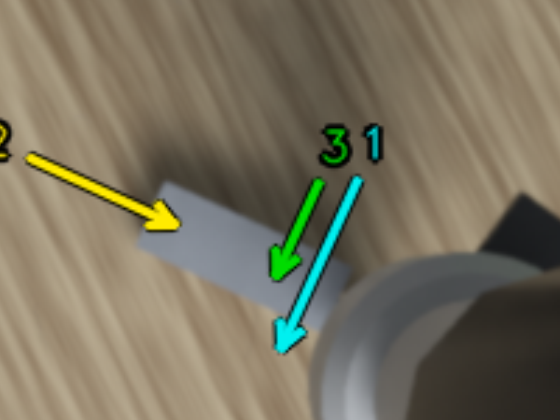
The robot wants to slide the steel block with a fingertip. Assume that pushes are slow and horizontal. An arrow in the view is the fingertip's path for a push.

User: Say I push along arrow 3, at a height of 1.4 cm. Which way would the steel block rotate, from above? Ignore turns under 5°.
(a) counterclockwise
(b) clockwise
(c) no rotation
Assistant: b
